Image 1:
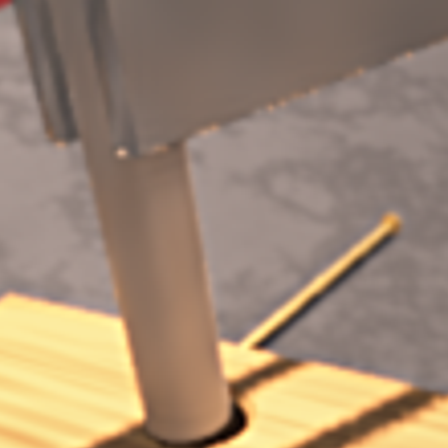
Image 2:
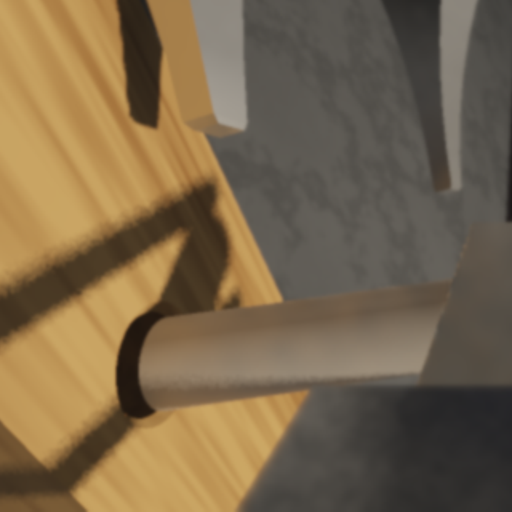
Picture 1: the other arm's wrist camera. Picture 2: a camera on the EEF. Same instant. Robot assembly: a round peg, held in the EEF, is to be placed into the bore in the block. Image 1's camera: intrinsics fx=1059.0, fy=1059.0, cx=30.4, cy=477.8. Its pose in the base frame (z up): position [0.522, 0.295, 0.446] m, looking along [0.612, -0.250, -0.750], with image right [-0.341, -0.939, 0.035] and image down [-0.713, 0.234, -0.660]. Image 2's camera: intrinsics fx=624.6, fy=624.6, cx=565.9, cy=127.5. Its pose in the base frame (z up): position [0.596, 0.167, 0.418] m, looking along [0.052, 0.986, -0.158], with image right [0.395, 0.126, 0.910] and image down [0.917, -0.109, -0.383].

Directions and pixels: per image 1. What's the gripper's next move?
Shift the round peg 1.5 mm right. Then push it straight in.
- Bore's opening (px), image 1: (198, 416)
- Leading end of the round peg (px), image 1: (187, 415)
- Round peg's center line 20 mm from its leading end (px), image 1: (161, 283)
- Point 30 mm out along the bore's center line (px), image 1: (167, 205)
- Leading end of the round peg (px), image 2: (167, 363)
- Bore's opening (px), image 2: (157, 362)
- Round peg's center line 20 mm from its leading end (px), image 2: (322, 341)
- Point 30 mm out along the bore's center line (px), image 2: (390, 334)
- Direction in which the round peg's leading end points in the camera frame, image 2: [-0.99, 0.12, -0.06]
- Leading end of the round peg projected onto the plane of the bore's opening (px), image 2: (164, 363)
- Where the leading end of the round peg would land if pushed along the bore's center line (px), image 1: (187, 417)
